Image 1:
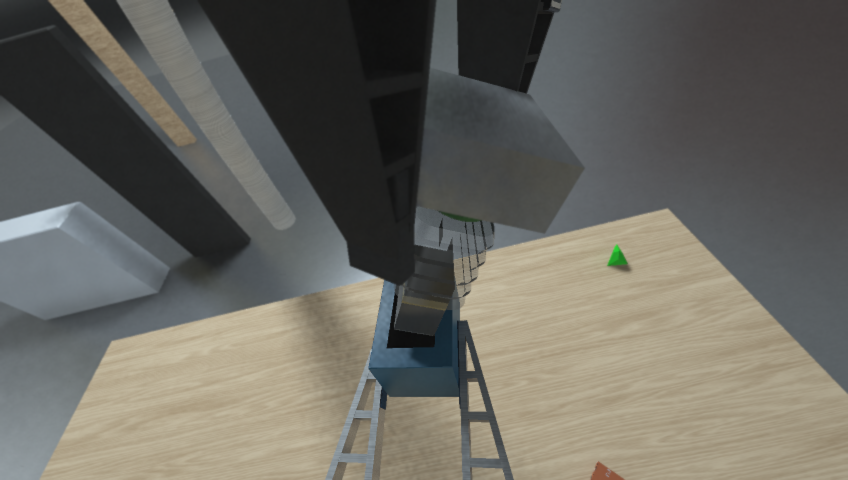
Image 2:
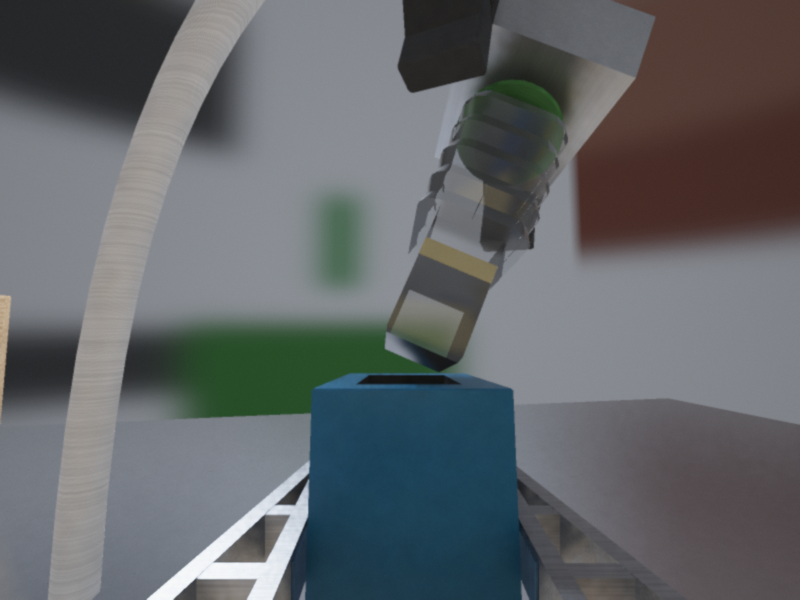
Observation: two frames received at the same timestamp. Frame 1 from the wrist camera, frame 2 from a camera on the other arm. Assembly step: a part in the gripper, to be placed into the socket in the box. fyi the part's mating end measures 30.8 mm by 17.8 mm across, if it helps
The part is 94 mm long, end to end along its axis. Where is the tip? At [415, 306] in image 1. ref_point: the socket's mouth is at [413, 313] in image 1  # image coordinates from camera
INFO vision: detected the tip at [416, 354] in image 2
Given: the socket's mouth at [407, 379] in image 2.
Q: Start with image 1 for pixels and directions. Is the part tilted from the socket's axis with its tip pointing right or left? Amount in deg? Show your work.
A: Tip at [415, 306]
50 mm back along its center line: [443, 223]
If it were straight, that would be at [387, 231]
The difference has a component of 56.0 px right
At about 2.71 px/mm, that's 56.0 / 2.71 = 20.7 mm
Its back end leans asin(20.7 / 50) = 24° that way, so its tip points left
Answer: 24° left

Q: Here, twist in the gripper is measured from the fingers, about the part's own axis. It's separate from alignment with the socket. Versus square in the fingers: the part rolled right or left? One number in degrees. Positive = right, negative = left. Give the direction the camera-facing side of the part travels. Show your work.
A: Across its tip, its midline runs from [397, 302] to [432, 309]
Square in the fingers, that would run from [400, 296] to [430, 315]
So it's rolled about 29° right
Answer: 29

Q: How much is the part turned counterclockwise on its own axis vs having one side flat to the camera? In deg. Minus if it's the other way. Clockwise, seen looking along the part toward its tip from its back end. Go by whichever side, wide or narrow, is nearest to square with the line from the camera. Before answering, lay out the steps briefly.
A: Across its tip, its midline runs from [397, 302] to [432, 309]
Square to the camera, that would run from [398, 300] to [432, 312]
So it's rolled about 12° counterclockwise
Answer: 12

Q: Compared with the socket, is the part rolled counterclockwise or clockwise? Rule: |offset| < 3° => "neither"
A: neither
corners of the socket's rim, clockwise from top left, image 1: [395, 284], [437, 282], [434, 347], [386, 348]
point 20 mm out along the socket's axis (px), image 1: [404, 289]
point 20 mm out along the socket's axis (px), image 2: [407, 299]
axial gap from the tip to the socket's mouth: 6.0 mm
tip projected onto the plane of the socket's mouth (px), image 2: [416, 379]
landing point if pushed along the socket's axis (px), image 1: [417, 312]

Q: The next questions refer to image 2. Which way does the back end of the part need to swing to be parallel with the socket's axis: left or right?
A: left

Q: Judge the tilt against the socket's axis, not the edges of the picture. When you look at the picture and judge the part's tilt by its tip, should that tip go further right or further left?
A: The tip should go further right.

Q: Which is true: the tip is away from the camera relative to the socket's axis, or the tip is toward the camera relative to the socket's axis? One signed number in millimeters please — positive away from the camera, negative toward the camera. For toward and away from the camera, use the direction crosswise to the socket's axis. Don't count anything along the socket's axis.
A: 0.3
